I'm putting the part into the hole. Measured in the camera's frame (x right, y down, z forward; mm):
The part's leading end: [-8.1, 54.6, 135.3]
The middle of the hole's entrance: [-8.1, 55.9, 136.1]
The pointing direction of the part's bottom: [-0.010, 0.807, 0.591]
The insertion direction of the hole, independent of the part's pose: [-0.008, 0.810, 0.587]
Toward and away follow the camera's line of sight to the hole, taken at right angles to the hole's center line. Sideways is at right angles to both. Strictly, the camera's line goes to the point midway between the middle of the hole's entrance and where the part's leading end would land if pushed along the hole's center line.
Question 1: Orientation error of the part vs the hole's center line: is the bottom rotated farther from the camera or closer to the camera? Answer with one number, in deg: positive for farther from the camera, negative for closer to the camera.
0
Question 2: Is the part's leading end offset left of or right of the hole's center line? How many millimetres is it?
0.0 mm
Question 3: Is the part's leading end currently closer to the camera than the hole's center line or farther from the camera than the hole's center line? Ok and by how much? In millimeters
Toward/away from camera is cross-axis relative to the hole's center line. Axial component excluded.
0.0 mm
